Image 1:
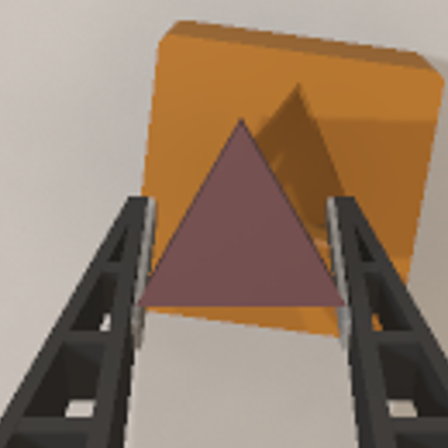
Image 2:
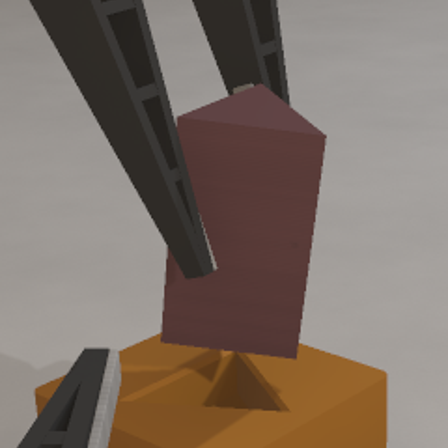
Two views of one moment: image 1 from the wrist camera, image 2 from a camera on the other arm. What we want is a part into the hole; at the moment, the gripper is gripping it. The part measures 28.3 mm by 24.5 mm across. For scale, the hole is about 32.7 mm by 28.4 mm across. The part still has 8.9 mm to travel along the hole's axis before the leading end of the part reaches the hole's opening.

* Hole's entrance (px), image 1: [283, 188]
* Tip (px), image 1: [241, 206]
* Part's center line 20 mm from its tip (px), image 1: [241, 219]
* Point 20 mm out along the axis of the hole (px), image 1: [285, 220]
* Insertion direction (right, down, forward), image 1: [0.03, -0.25, 0.97]
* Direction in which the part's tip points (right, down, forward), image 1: [0.00, -0.08, 1.00]
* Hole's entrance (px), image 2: [215, 383]
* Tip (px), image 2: [232, 331]
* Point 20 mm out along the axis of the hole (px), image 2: [211, 295]
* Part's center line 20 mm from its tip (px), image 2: [240, 247]
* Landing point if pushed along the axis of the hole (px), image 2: [233, 369]
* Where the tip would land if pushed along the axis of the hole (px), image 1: [242, 193]
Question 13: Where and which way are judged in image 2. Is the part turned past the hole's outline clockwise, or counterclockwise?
counterclockwise
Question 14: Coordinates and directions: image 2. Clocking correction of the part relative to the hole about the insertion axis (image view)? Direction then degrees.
CW 8 deg
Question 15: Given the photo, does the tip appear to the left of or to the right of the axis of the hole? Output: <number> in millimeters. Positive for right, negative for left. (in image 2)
4.0
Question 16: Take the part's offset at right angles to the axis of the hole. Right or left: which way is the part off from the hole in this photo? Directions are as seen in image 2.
It's off to the right.
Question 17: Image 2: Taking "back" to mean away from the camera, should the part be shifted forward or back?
forward
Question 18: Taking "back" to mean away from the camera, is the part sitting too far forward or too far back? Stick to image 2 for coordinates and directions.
too far back
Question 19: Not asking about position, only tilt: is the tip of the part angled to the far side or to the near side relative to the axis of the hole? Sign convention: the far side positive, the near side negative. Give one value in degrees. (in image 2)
7
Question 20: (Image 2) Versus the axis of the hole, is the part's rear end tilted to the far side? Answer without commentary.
No
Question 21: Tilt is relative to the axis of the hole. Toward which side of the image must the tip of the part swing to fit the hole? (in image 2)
Right
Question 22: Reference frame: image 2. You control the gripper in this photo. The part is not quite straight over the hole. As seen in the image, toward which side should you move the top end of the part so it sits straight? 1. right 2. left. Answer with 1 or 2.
2
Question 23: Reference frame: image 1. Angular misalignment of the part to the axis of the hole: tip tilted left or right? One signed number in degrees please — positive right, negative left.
-1
